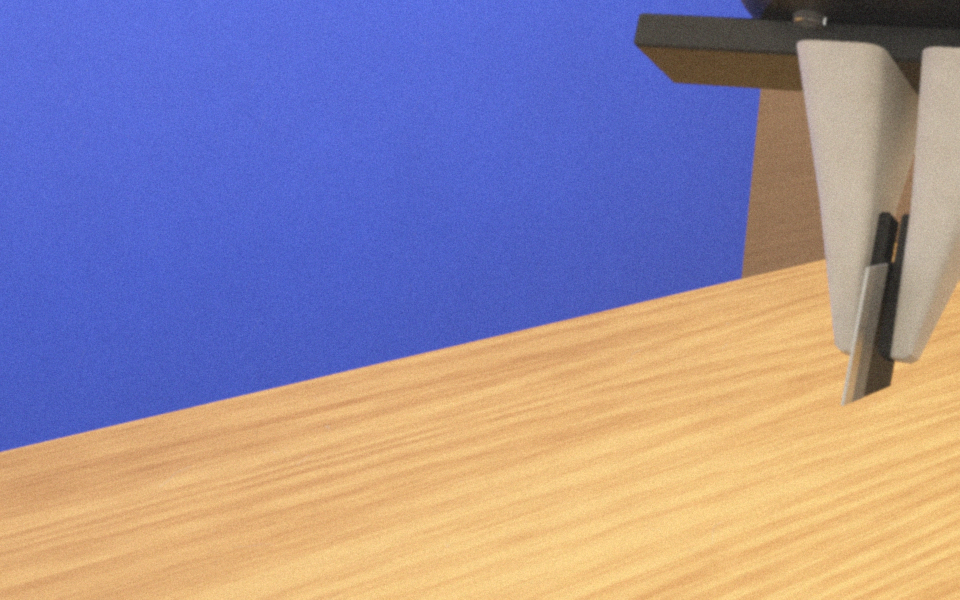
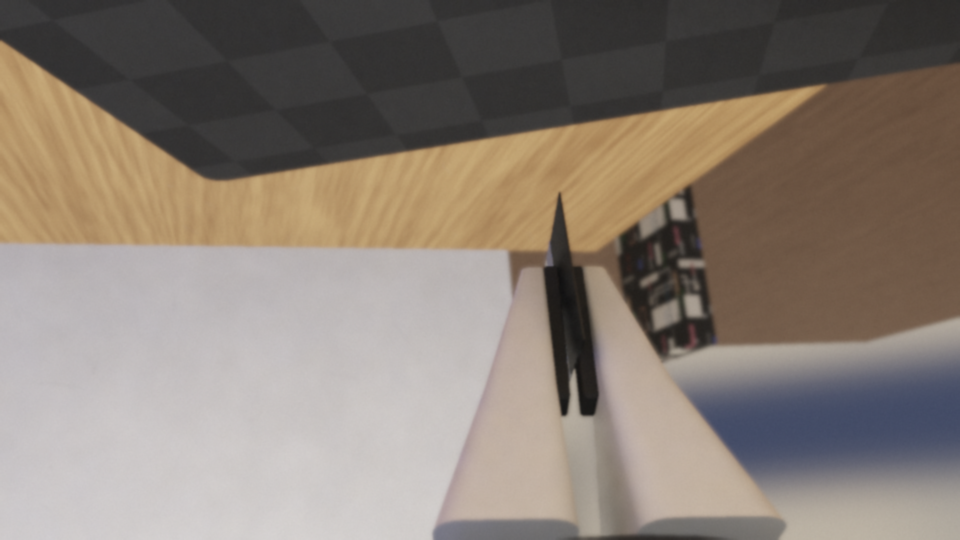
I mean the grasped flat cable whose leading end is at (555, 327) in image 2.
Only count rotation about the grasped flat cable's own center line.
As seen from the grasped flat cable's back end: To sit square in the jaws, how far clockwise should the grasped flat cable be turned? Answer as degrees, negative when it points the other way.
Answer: 5
